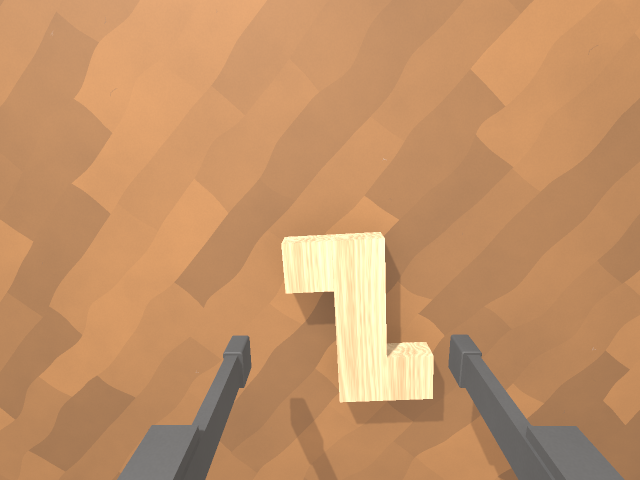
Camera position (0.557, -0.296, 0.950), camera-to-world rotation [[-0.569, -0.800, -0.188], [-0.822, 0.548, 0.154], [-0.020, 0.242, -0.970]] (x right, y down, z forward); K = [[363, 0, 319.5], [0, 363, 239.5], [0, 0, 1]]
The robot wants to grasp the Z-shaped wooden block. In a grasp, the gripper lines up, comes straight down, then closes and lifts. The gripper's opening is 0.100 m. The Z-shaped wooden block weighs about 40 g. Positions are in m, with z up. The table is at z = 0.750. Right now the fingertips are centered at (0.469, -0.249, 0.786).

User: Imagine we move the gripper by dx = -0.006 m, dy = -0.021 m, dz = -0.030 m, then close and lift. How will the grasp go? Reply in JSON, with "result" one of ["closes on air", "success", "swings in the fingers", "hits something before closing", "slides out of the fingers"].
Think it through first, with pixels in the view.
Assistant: Open fingertips: (297, 313) and (470, 312)
Their height above the table: 0.005 m
Way in: clear.
The fingers overlap it by 0.010 m from their tips.
Width at the pads: 0.027 m
Once gripped, the pads press on it head-on.
Weight: about 40 g
Center of mass: (359, 318), 0.003 m horizontally from the middle of where it's gripped
The pads can hold that.
Answer: {"result": "success"}

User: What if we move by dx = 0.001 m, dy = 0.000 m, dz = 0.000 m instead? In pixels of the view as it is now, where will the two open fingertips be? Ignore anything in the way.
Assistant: (249, 350) and (448, 350)

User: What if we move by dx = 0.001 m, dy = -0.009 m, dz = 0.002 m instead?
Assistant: (262, 344) and (465, 343)

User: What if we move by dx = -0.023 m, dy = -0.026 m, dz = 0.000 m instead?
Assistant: (318, 360) and (517, 359)

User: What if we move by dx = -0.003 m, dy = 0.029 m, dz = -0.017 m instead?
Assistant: (219, 363) and (396, 363)
